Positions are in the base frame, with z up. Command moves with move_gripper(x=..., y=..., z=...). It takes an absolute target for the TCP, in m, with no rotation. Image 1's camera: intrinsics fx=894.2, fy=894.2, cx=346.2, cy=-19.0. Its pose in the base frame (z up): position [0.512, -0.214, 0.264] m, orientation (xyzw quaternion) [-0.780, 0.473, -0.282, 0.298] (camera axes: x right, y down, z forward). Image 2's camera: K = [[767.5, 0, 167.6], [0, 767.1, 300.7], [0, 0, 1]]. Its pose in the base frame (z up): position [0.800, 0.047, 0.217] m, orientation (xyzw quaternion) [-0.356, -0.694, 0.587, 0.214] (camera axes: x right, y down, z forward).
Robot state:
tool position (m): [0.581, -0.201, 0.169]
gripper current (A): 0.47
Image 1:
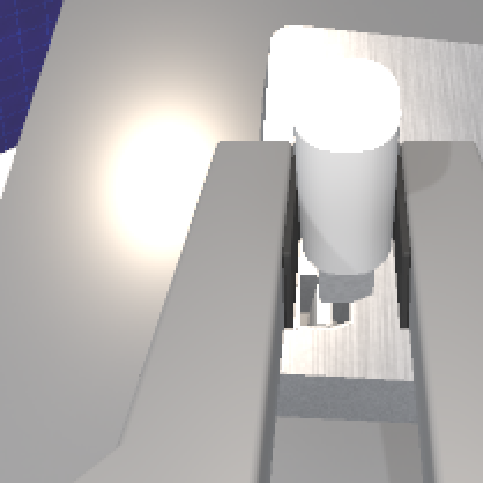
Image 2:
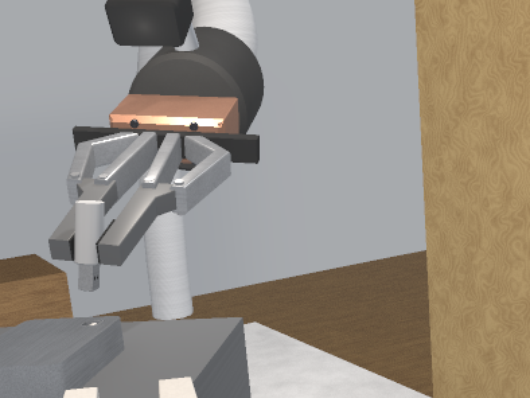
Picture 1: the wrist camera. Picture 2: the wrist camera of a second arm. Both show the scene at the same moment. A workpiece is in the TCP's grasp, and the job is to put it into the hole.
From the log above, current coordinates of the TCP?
[0.581, -0.201, 0.169]

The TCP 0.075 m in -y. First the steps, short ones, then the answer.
Now at [0.581, -0.201, 0.169]
Move by [0.000, -0.075, 0.000]
x: 0.581 + 0.000 = 0.581
y: -0.201 - 0.075 = -0.276
z: 0.169 + 0.000 = 0.169
Answer: move_gripper(x=0.581, y=-0.276, z=0.169)
